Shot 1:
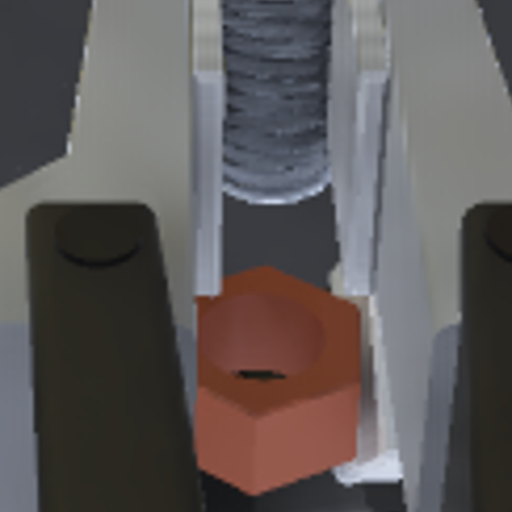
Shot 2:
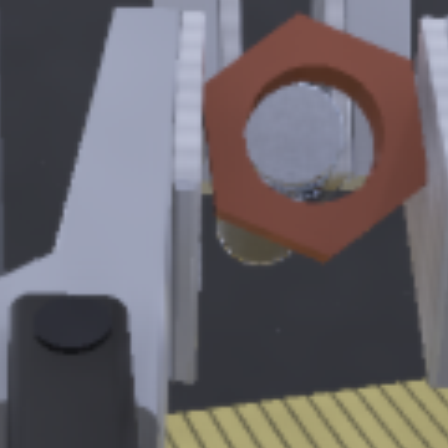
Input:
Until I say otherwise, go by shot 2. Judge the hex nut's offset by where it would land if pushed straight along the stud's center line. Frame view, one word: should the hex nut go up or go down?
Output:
up
